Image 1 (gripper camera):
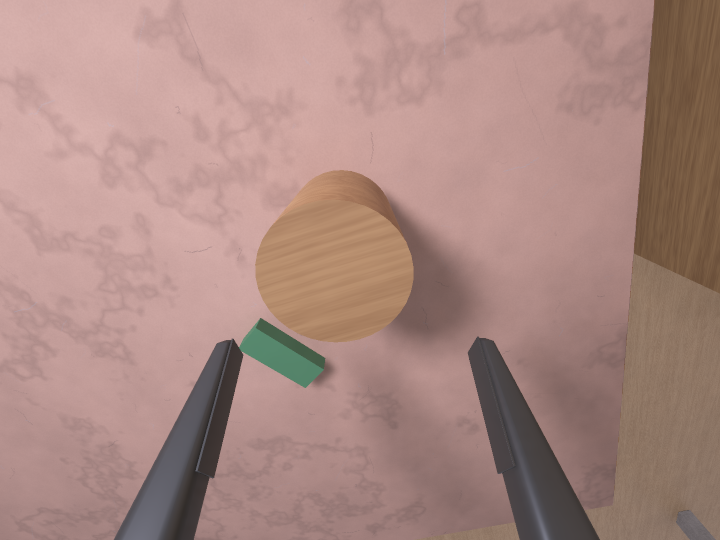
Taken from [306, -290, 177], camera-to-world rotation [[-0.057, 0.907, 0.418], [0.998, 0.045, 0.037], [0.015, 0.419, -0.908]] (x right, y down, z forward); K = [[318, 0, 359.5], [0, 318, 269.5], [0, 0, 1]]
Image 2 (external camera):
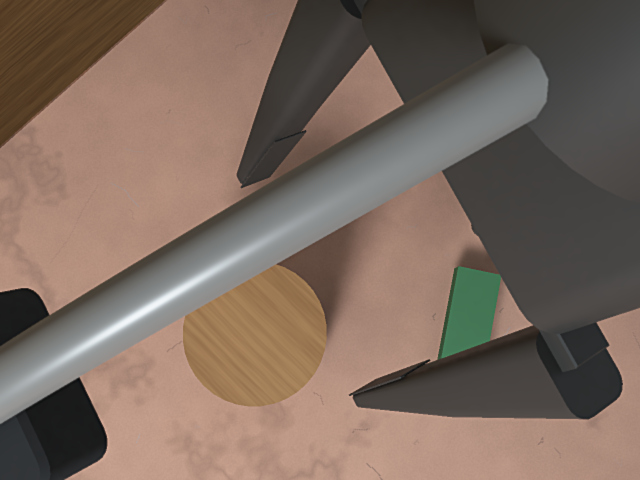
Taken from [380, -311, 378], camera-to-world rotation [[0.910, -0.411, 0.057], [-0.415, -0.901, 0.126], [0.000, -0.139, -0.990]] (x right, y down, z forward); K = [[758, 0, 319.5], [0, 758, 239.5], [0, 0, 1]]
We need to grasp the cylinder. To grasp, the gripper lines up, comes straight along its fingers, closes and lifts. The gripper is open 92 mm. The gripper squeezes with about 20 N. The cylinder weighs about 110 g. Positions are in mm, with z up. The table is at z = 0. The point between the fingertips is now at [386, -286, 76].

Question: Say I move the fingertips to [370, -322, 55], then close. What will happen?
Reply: A finger hits the cylinder on the way in.

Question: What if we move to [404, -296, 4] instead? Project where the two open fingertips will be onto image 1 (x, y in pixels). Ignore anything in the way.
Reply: [264, 296] and [412, 295]

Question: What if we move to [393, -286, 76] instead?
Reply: [240, 361] and [468, 359]

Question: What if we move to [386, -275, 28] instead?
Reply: [289, 290] and [462, 289]

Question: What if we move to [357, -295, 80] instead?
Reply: [199, 287] and [468, 285]
